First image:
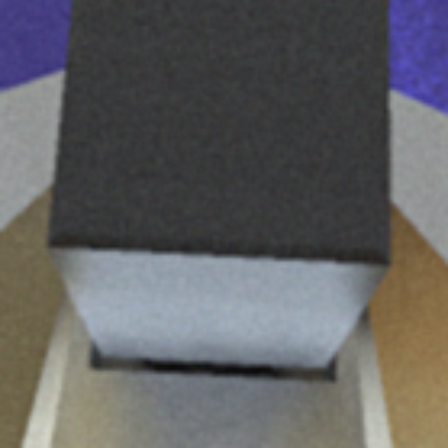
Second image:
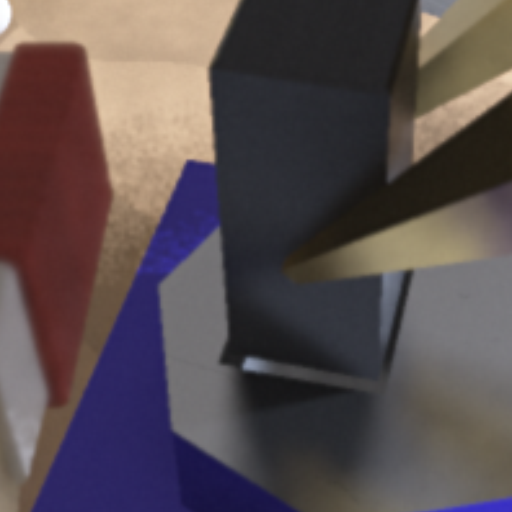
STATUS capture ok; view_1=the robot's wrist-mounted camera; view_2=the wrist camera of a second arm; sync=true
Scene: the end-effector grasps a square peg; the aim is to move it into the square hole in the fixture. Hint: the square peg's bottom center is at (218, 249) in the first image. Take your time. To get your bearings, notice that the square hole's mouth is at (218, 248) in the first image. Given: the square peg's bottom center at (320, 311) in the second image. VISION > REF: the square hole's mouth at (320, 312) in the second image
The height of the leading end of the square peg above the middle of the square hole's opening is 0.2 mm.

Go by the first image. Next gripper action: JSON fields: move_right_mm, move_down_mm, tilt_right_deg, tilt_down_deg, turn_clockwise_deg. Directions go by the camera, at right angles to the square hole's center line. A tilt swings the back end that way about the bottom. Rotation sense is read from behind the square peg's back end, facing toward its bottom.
{"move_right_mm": -0.1, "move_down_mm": -0.1, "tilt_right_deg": 0, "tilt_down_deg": 0, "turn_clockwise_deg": 0}
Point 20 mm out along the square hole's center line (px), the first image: (219, 220)
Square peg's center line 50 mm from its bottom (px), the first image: (222, 166)
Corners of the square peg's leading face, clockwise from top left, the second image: (272, 250), (399, 272), (373, 378), (236, 353)
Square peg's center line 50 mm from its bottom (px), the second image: (320, 146)
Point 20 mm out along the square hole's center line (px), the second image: (320, 251)
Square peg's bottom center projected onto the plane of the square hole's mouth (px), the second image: (320, 312)
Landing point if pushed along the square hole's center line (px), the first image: (218, 249)
